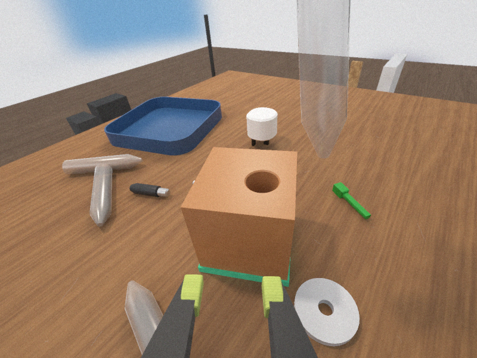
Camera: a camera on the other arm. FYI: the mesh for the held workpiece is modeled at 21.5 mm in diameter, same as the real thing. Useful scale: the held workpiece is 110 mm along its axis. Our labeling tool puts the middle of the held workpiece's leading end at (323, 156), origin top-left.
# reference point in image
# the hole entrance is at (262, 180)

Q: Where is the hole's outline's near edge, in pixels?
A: (259, 191)
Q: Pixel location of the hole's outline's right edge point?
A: (278, 182)
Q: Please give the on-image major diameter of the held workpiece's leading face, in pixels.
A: 11 px
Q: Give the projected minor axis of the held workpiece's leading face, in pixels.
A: 3 px
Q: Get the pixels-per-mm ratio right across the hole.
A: 1.3
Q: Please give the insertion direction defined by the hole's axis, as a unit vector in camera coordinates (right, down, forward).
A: [0.07, 0.77, 0.64]
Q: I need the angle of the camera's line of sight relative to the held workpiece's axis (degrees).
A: 72°
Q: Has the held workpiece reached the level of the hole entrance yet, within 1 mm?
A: no
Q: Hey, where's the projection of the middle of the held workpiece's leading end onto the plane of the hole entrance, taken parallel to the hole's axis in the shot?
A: (313, 208)
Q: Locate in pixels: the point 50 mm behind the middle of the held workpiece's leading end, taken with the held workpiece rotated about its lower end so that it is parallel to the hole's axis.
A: (344, 52)
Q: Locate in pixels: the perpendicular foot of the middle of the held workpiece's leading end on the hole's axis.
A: (261, 132)
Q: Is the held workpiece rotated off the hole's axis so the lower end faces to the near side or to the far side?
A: near side
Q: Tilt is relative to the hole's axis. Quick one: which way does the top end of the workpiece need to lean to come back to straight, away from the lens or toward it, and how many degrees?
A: Toward the lens, 16°
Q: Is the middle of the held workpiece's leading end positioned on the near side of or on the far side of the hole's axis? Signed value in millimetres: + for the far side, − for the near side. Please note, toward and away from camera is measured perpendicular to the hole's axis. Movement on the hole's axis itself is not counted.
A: -23.8
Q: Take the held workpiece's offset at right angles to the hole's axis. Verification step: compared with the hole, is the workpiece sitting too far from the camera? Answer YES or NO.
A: NO
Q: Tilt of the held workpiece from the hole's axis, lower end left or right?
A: right
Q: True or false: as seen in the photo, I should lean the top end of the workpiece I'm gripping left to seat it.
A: False
